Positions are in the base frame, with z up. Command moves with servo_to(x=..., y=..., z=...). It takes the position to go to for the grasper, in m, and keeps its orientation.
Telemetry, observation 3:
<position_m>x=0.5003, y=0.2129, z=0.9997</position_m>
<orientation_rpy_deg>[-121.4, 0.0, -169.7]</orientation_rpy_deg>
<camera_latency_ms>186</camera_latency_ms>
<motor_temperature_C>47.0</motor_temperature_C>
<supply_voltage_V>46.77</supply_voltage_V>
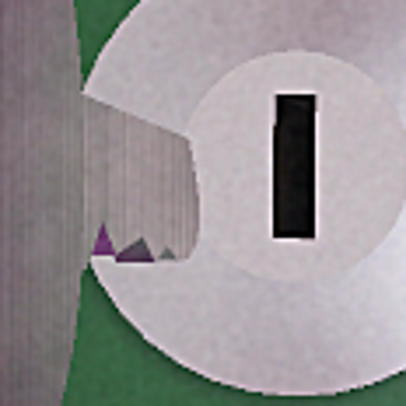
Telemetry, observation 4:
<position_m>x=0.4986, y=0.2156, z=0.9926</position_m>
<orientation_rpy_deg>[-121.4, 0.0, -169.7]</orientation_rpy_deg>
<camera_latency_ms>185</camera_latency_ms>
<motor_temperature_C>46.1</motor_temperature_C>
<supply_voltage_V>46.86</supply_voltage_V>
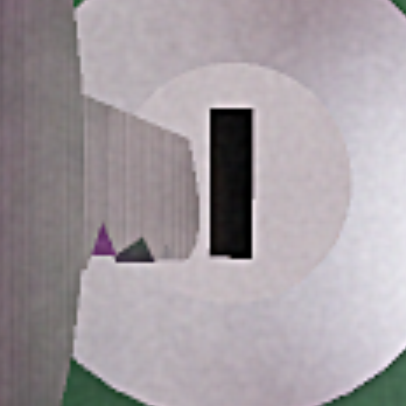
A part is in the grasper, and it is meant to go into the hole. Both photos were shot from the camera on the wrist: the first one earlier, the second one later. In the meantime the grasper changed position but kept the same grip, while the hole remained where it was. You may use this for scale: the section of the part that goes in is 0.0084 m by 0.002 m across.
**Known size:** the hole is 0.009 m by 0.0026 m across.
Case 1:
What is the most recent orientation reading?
[-121.4, 0.0, -169.7]
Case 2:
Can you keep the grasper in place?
servo_to(x=0.4986, y=0.2156, z=0.9926)
